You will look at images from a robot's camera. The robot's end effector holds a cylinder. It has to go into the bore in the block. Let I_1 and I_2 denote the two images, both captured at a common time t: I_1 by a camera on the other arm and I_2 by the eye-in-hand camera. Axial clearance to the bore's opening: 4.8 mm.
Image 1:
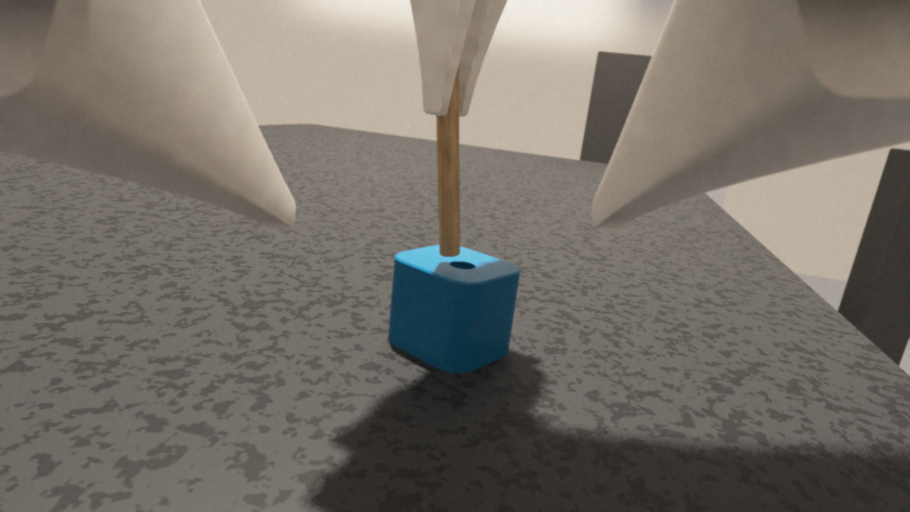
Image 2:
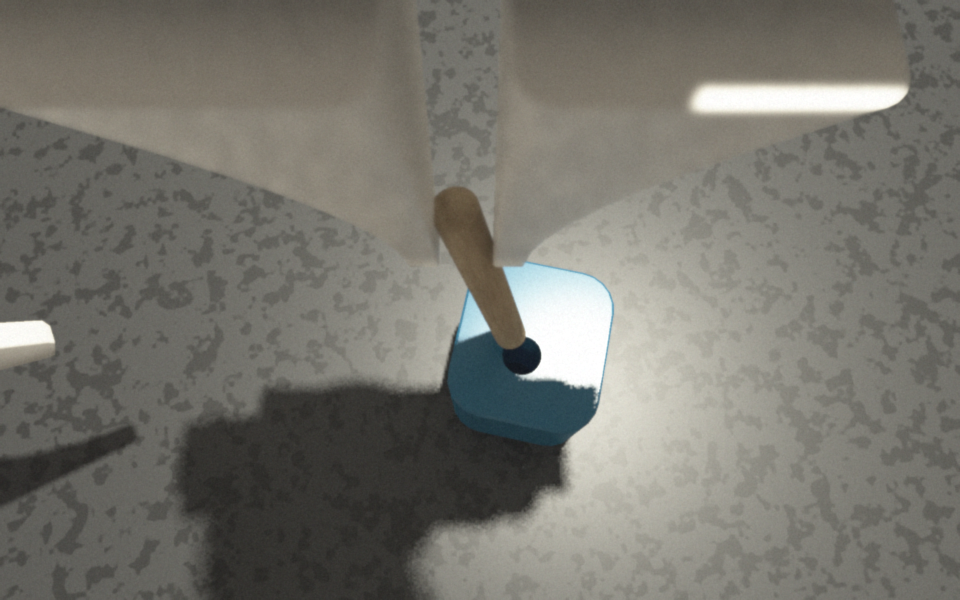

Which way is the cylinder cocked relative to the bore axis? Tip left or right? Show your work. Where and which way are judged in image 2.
Tip at (510, 333)
50 mm back along its center line: (478, 263)
If it were straight, that would be at (520, 272)
The difference has a component of 41.8 px left
At about 4.96 px/mm, that's 41.8 / 4.96 = 8.4 mm
Its rear end leans asin(8.4 / 50) = 10° that way, so its tip points right
So: right

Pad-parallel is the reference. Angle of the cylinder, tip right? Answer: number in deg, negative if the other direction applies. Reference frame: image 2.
+10

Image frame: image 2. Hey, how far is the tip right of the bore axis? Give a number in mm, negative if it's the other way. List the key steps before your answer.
Tip at (510, 333), bore at (522, 355)
Gap along the axis ≈ 4.8 mm
Pushed straight in, it lands at (509, 338)
Its miss has a component of 12.5 px left
Scale that way ≈ 3.6 px/mm
Offset = 12.5 / 3.6 = 3.5 mm
So: -3.5

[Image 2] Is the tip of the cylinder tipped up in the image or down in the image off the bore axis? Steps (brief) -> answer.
Tip at (510, 333)
50 mm back along its center line: (478, 263)
If it were straight, that would be at (520, 272)
The difference has a component of 9.9 px up in the image
At about 4.67 px/mm, that's 9.9 / 4.67 = 2.1 mm
Its rear end leans asin(2.1 / 50) = 2° that way, so its tip points down in the image
So: down

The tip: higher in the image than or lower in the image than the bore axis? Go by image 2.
higher

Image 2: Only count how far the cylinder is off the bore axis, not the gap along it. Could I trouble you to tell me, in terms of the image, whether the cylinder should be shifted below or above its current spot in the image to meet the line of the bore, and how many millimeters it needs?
Below, 4.9 mm
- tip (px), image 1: (449, 253)
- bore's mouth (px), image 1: (462, 265)
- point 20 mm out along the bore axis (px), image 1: (468, 218)
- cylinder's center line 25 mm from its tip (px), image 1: (448, 195)
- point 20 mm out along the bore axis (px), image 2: (527, 337)
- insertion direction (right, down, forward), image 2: [0.00, 0.29, 0.96]
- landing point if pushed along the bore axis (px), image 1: (448, 264)
